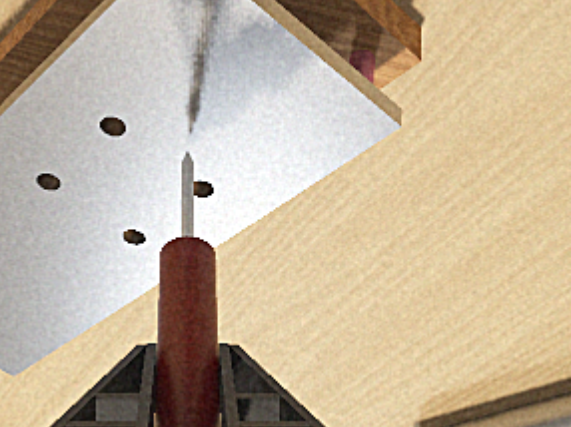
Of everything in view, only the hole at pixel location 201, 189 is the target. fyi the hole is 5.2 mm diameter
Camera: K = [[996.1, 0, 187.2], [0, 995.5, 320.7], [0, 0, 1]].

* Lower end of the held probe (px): (187, 151)
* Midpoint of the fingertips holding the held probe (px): (187, 364)
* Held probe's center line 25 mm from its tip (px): (187, 242)
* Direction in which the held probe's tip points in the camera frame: [0.00, -0.75, 0.66]
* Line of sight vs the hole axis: 47°
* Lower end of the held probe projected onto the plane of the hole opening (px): (188, 144)
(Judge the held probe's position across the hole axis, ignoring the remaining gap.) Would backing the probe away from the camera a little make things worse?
No
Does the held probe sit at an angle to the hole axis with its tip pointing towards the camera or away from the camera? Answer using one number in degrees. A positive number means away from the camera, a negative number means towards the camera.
6
